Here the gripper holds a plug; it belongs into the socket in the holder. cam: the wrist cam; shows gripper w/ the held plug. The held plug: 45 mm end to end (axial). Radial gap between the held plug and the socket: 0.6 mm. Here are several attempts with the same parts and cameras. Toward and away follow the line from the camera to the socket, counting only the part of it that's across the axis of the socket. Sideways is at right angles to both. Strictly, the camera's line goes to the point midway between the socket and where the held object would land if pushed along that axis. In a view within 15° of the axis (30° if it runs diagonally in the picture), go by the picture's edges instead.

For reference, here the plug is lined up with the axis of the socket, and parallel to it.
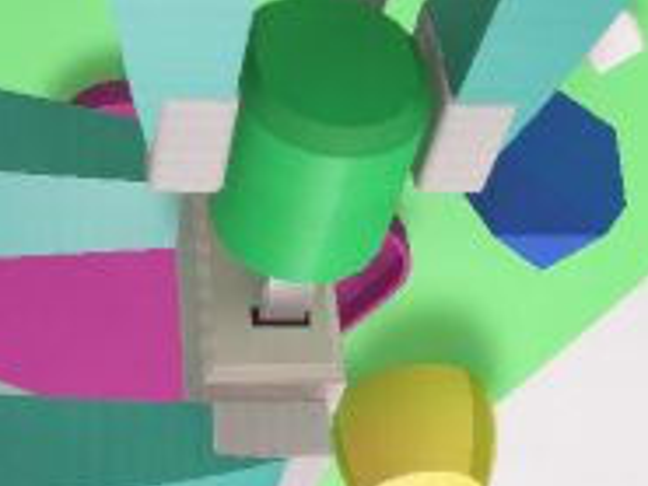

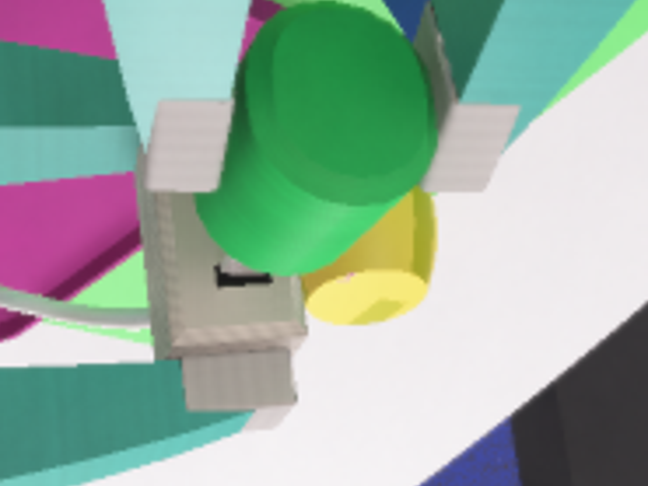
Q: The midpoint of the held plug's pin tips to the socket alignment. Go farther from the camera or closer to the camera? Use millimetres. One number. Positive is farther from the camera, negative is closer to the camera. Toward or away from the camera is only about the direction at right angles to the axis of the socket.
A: 0.5
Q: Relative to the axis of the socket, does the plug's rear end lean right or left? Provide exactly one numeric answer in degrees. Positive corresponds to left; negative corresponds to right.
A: -6.9
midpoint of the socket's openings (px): (237, 233)

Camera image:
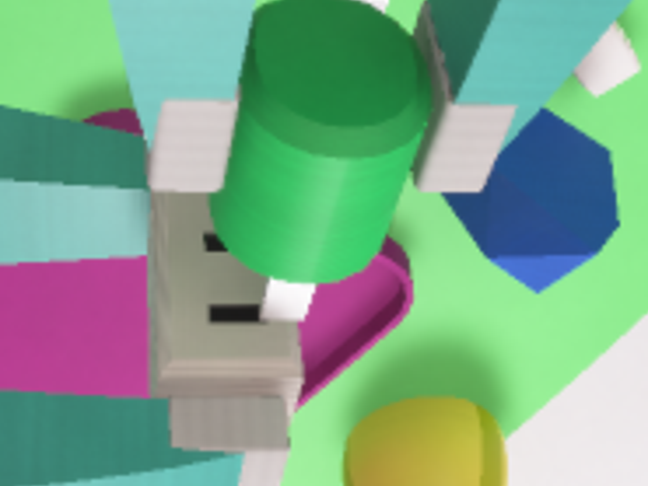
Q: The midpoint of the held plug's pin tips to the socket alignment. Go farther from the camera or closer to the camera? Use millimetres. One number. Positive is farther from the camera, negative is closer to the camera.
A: 0.6
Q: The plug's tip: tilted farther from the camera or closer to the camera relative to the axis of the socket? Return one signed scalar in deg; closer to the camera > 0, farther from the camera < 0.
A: -2.3
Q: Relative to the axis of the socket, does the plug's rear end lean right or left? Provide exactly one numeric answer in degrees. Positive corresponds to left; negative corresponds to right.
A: -2.2
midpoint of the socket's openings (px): (234, 277)

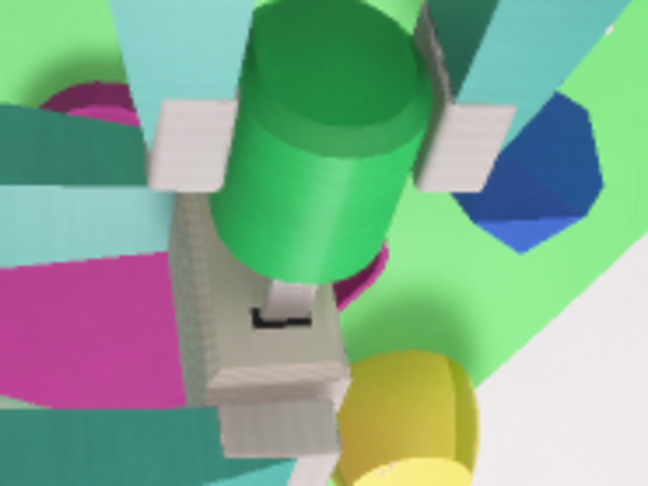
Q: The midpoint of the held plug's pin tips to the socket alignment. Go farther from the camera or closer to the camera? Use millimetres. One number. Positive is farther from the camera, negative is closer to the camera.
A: -0.2
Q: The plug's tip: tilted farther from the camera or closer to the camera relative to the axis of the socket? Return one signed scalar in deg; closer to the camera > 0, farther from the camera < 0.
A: 0.0
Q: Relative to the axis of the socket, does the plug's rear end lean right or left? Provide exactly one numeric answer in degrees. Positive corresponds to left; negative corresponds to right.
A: 0.0
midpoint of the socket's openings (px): (274, 279)

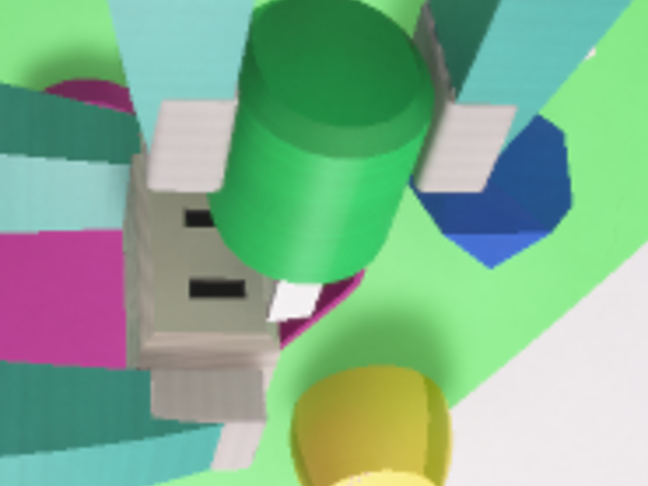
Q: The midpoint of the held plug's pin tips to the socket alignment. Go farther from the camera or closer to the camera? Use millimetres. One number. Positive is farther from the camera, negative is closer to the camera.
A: 5.4
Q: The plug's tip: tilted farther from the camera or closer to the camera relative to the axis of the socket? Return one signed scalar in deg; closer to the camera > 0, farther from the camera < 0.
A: -1.2
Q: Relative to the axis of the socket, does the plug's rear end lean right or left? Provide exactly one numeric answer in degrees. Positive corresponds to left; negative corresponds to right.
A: 1.0
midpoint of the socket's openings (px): (214, 252)

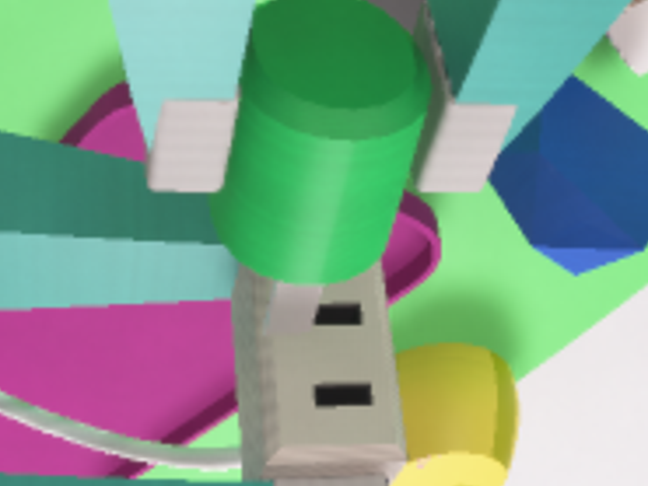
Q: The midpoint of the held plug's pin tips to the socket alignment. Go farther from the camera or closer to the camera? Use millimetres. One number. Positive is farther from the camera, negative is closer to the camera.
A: -2.6
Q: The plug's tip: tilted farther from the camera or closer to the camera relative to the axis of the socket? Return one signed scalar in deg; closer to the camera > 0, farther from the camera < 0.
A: 9.2
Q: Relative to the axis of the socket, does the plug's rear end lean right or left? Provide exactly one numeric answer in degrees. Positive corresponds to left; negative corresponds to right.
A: 4.3
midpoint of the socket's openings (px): (338, 353)

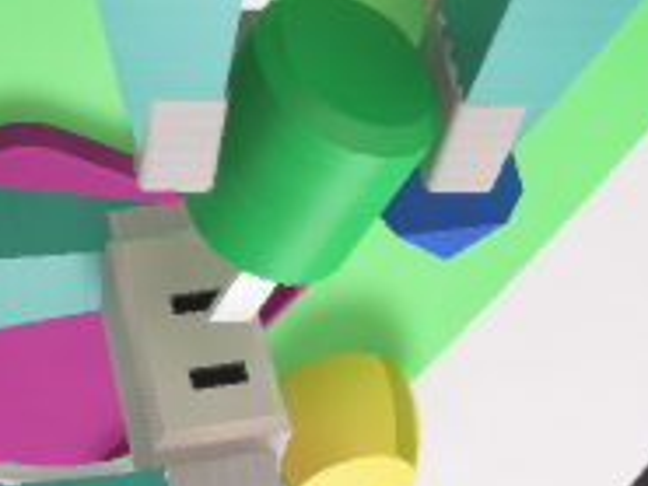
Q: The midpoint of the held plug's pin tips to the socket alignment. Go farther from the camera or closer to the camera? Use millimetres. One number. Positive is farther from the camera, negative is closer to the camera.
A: -3.1
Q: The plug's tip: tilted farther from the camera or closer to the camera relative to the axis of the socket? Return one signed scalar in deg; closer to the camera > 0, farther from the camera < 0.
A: 5.7
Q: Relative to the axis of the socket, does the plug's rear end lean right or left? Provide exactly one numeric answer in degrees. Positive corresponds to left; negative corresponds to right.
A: -14.0
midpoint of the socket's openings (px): (208, 337)
